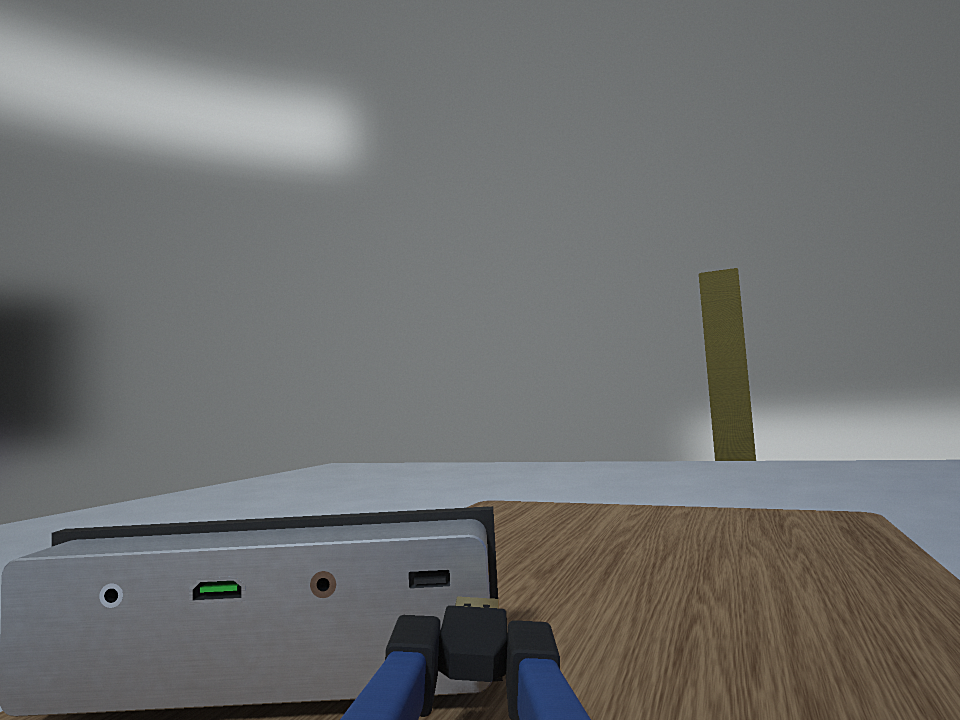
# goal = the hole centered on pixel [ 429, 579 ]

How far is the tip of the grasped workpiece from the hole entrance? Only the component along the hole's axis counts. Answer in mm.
8 mm

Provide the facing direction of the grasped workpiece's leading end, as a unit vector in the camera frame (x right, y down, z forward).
[0.04, 0.05, 1.00]

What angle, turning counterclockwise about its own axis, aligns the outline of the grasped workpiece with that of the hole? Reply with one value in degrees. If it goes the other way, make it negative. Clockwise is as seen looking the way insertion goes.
6

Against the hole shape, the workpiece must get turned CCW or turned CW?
CCW

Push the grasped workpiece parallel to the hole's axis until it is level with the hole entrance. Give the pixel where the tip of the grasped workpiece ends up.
(477, 595)

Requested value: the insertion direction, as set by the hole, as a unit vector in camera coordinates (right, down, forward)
[0.01, 0.08, 1.00]

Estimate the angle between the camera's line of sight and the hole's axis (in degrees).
18

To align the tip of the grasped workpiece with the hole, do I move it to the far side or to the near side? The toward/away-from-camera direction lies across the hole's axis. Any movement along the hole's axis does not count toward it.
near side

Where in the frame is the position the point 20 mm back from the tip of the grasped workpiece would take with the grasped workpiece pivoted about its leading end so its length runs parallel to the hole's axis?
(476, 636)

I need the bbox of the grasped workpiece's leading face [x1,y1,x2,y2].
[455, 596, 498, 614]

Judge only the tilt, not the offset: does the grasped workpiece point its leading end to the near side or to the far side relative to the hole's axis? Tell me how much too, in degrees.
2 degrees to the near side

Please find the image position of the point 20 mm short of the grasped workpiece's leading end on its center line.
(474, 638)
